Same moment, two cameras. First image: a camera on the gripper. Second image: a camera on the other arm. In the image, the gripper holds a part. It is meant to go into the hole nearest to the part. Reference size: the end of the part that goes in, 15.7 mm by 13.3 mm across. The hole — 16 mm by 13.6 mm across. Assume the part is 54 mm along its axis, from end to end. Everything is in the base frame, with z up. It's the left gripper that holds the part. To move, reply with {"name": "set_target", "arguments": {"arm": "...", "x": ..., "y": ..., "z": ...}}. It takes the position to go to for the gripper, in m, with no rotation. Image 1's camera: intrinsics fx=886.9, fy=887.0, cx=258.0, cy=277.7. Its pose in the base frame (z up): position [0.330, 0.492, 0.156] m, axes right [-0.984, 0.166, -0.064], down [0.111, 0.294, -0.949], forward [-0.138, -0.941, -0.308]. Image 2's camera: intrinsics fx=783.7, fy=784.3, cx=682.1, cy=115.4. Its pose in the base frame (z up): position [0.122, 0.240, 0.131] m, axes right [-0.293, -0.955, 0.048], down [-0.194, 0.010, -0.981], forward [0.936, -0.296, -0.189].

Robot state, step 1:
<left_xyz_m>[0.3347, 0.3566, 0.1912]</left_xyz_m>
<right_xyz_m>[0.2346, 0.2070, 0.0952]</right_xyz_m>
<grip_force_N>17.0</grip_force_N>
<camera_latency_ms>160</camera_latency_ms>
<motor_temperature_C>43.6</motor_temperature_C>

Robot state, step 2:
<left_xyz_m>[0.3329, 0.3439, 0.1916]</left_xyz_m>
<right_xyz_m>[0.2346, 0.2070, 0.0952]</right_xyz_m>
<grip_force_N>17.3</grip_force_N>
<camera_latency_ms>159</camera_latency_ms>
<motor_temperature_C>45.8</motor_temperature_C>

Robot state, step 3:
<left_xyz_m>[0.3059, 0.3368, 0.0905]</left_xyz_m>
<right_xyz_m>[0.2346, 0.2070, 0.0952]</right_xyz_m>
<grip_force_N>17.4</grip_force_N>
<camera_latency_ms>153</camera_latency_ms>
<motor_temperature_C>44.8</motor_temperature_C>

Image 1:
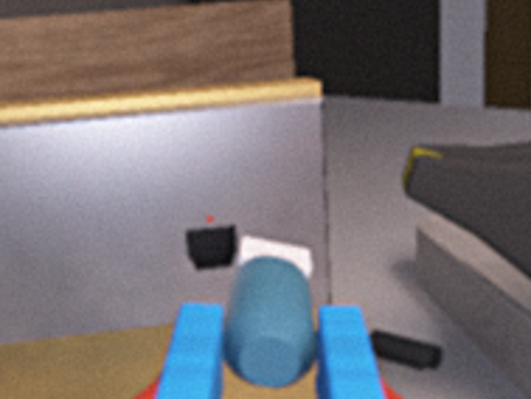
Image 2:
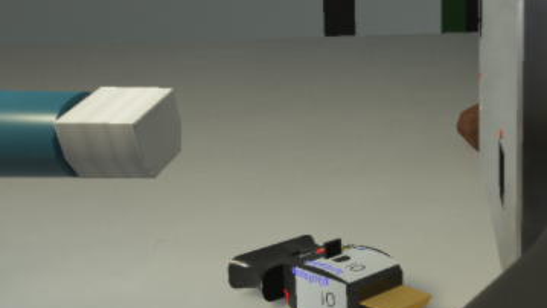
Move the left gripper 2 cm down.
{"name": "set_target", "arguments": {"arm": "left", "x": 0.3059, "y": 0.3368, "z": 0.0705}}
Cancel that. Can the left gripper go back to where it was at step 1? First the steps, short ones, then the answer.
Now at [0.3059, 0.3368, 0.0905]
Move by [0.0288, 0.0198, 0.1007]
x: 0.3059 + 0.0288 = 0.3347
y: 0.3368 + 0.0198 = 0.3566
z: 0.0905 + 0.1007 = 0.1912
Answer: {"name": "set_target", "arguments": {"arm": "left", "x": 0.3347, "y": 0.3566, "z": 0.1912}}
